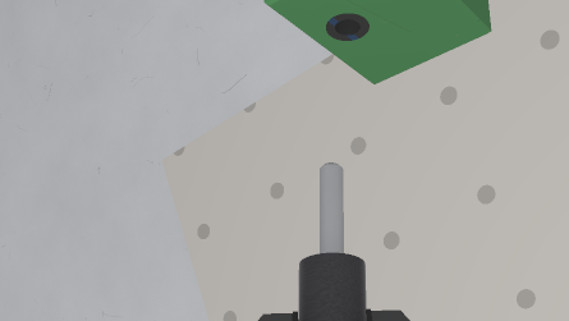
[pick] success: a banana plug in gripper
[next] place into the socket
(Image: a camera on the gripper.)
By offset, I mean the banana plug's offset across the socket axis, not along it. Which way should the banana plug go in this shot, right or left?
It should go right.
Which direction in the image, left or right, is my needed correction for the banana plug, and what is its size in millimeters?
Right, 3.7 mm
